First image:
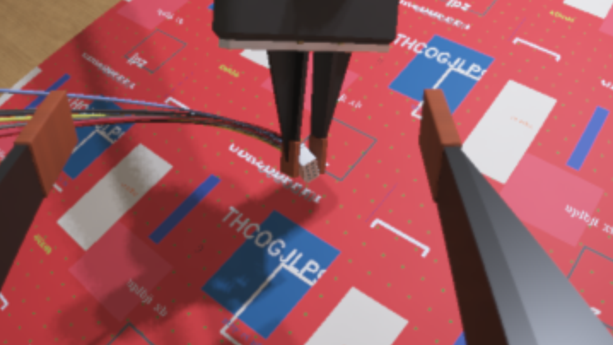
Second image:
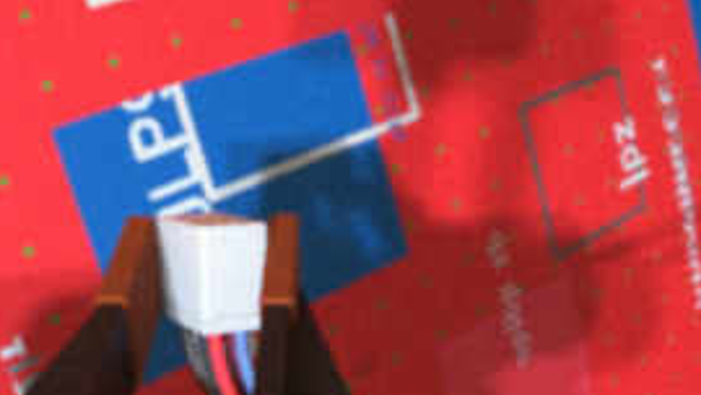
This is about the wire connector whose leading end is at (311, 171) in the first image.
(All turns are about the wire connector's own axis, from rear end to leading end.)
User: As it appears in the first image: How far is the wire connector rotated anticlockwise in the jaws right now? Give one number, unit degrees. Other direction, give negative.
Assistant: +31

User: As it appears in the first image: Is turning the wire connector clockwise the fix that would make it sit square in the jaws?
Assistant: yes

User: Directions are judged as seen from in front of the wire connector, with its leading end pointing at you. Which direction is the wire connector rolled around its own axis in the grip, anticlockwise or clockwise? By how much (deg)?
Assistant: anticlockwise, 31°

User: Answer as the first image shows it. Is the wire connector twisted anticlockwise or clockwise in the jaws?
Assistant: anticlockwise
